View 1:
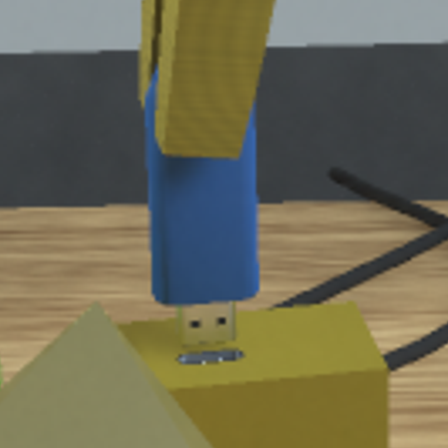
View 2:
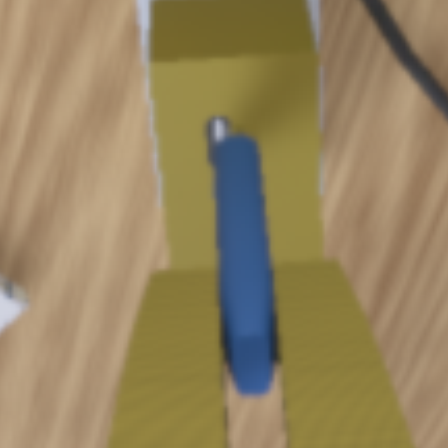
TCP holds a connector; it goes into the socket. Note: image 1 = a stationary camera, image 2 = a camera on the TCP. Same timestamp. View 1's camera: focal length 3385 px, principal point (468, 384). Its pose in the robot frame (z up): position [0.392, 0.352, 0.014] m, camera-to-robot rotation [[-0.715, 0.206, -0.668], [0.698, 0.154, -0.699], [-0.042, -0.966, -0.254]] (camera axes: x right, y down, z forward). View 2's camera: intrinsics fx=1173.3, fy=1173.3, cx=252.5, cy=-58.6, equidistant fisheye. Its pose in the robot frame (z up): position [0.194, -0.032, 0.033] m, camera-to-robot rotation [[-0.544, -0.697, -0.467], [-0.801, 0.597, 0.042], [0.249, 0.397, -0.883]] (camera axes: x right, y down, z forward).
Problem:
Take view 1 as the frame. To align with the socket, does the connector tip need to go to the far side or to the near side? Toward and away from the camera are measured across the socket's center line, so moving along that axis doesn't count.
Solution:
near side
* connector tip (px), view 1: (207, 340)
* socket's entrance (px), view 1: (210, 357)
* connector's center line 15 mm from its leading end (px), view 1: (204, 242)
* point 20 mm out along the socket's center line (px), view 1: (206, 226)
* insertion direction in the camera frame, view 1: [0.00, 0.90, 0.44]
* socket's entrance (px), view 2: (219, 143)
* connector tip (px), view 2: (236, 148)
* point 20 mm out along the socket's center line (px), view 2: (224, 232)
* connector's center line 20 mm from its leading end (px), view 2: (242, 238)
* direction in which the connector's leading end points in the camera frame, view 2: [-0.05, -0.42, 0.91]
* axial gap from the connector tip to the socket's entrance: 1.6 mm
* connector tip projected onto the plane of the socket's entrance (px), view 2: (235, 142)
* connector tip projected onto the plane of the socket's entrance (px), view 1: (207, 350)
